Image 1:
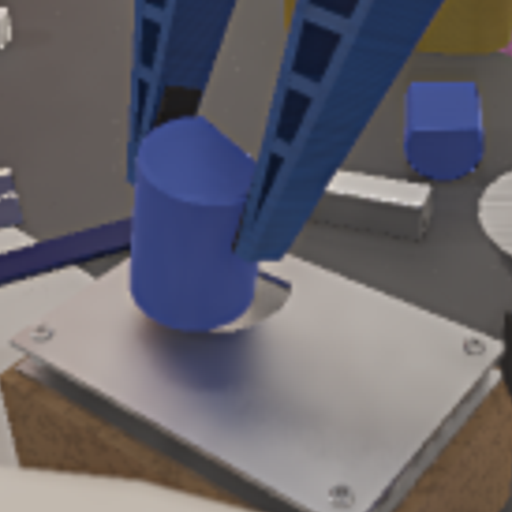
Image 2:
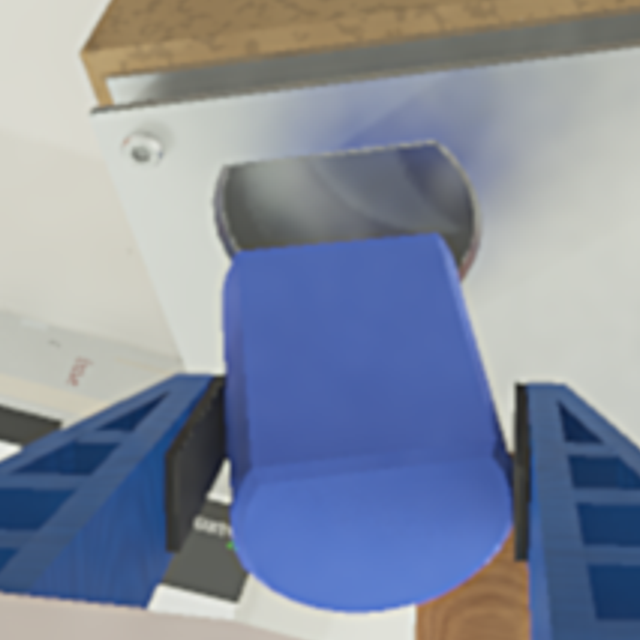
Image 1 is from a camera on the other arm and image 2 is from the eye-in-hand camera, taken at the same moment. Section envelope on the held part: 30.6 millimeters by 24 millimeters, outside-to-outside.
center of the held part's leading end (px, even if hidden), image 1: (192, 287)
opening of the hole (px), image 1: (222, 286)
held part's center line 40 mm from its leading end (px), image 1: (208, 158)
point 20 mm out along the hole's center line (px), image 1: (216, 219)
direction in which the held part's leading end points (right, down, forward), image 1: [-0.17, 0.77, 0.62]
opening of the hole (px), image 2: (347, 222)
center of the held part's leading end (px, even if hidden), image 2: (340, 292)
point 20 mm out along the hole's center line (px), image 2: (325, 323)
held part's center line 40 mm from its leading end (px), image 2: (378, 516)
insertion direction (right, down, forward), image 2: [0.05, -0.58, 0.81]
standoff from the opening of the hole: 4.0 mm
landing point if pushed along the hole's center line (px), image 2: (344, 273)
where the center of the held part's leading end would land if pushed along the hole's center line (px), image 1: (193, 300)
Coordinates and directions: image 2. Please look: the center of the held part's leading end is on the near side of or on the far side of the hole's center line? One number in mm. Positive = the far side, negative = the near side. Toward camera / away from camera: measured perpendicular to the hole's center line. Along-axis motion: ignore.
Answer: +8.4
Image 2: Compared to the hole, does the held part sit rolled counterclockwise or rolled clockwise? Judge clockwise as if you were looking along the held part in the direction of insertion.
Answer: clockwise
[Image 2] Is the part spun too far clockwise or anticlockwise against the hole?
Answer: clockwise
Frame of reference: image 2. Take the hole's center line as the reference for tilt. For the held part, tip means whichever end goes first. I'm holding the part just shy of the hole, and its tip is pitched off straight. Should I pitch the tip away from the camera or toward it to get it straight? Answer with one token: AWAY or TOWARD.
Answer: TOWARD
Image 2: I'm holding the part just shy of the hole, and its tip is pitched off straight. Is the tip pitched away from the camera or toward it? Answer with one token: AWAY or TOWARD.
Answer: AWAY
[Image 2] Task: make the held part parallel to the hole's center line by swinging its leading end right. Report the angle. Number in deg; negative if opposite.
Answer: +12.5
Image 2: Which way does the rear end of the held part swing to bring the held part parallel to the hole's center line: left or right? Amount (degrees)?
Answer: left, 12.5°
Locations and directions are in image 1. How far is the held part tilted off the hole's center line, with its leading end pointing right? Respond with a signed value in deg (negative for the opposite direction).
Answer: -9.5
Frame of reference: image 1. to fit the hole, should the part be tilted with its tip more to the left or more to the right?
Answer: right
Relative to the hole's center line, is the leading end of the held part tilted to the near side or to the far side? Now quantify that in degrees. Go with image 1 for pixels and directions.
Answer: far side, 9.6°
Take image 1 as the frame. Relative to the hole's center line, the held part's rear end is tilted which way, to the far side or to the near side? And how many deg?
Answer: near side, 9.6°
